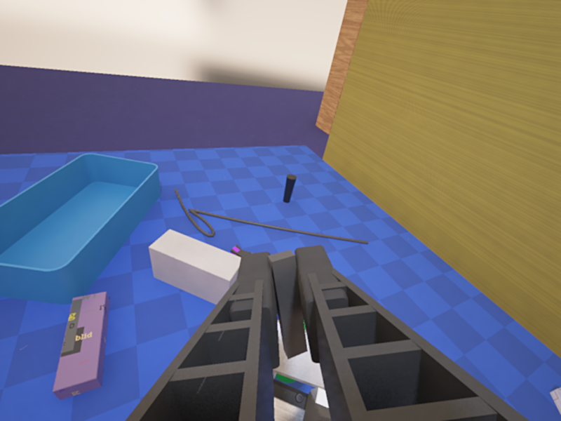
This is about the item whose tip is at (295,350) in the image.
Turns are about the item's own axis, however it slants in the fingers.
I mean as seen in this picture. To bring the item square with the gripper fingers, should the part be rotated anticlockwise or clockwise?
Clockwise
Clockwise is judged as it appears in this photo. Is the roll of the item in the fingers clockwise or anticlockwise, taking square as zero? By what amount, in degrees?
16.5° anticlockwise
